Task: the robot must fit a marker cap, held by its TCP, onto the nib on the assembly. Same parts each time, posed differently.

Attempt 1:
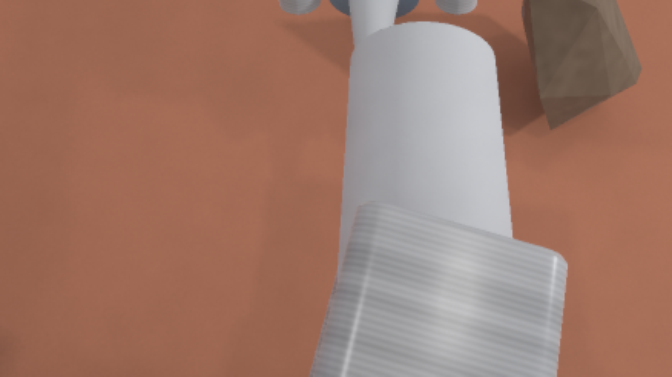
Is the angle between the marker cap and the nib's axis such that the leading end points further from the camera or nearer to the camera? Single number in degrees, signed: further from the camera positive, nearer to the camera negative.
4
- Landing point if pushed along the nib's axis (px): (422, 56)

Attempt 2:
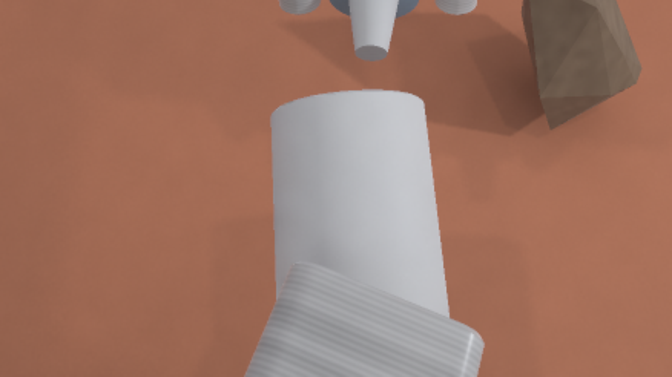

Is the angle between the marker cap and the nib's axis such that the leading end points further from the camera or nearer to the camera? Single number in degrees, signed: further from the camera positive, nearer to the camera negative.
-11
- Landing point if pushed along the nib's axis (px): (351, 50)

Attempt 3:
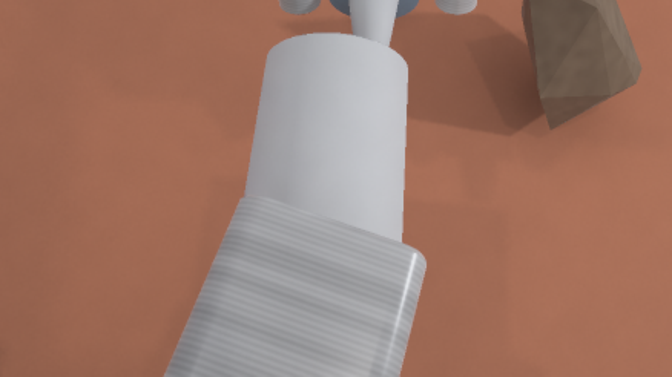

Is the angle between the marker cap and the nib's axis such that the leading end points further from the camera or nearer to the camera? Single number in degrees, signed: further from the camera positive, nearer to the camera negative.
-2
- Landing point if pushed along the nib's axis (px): (338, 60)

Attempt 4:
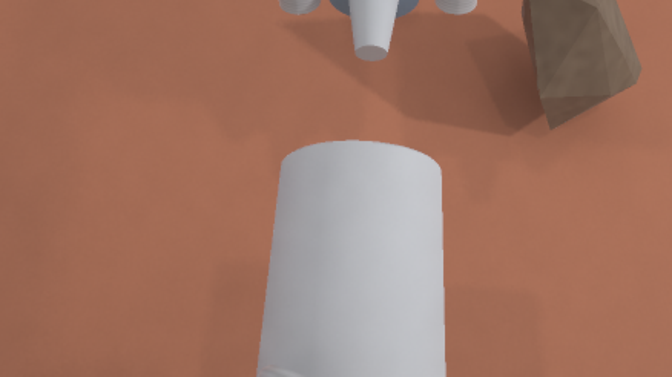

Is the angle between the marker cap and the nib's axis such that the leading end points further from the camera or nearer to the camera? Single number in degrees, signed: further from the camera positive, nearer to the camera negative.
0
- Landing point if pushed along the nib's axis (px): (366, 53)

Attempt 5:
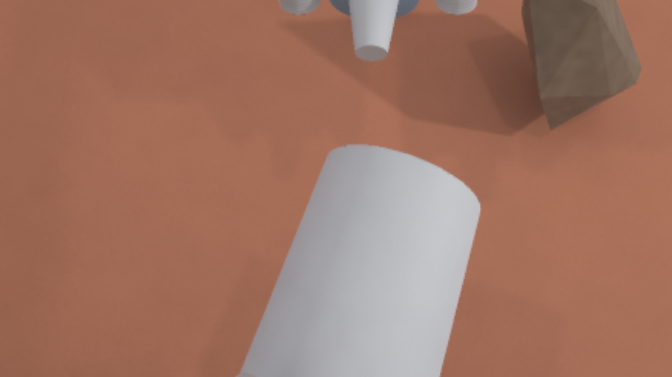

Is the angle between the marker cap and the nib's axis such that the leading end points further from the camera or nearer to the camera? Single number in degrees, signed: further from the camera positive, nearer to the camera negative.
2
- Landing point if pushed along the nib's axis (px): (403, 56)

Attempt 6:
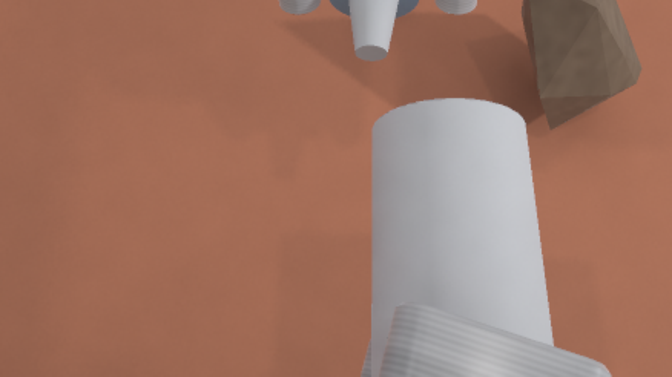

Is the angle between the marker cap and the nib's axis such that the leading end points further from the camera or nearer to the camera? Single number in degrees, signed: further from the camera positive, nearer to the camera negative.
-1
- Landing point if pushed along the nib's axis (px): (446, 59)

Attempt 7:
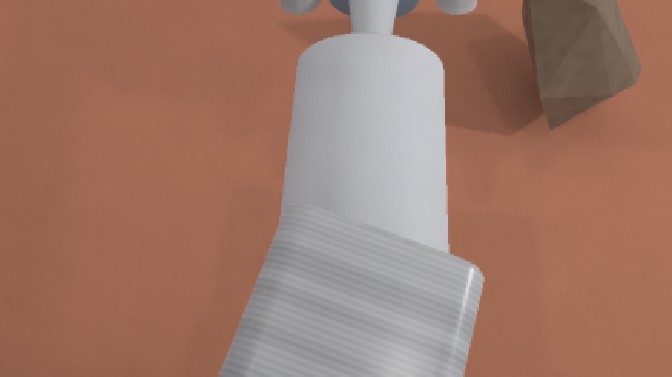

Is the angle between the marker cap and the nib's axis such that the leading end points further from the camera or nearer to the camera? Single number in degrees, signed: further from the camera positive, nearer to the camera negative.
0
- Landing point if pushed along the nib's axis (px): (371, 53)

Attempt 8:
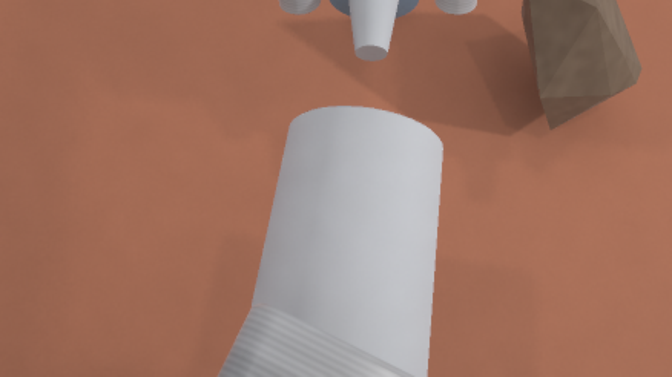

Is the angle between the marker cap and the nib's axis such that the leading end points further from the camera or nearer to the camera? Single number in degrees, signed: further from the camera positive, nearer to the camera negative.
0
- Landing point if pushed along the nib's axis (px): (369, 54)
